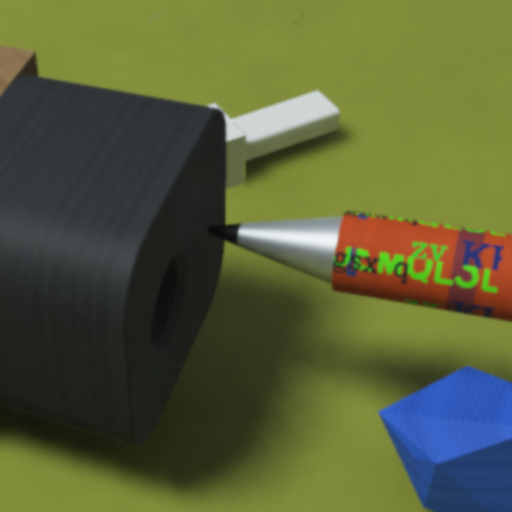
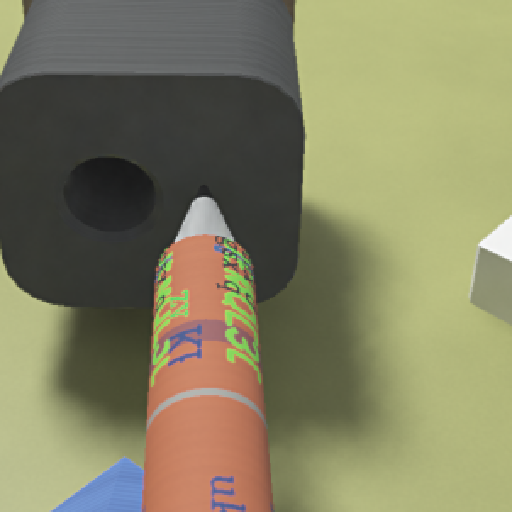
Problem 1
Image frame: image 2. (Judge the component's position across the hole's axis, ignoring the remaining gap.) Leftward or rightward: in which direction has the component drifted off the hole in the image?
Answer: Rightward
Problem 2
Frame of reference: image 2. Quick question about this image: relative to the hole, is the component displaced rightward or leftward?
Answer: It's displaced rightward.
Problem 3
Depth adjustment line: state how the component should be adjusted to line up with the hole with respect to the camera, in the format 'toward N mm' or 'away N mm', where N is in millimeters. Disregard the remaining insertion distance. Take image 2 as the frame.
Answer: away 6.2 mm
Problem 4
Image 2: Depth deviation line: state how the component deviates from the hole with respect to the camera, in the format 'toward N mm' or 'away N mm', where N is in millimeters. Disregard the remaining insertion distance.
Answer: toward 6.2 mm
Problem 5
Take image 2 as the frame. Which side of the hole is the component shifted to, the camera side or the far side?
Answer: The camera side, 6.2 mm.
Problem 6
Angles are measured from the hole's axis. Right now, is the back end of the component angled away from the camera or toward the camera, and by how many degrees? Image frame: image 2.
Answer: Toward the camera, 3.1 degrees
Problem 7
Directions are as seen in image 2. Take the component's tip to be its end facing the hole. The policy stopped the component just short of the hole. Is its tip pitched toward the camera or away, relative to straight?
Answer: Its tip is pitched away from the camera.
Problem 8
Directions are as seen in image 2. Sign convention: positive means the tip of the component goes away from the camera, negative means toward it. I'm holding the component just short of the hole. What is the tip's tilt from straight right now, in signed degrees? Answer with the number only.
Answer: 3.1
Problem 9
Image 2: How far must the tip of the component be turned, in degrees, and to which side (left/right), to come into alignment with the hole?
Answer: 1.5 degrees, right
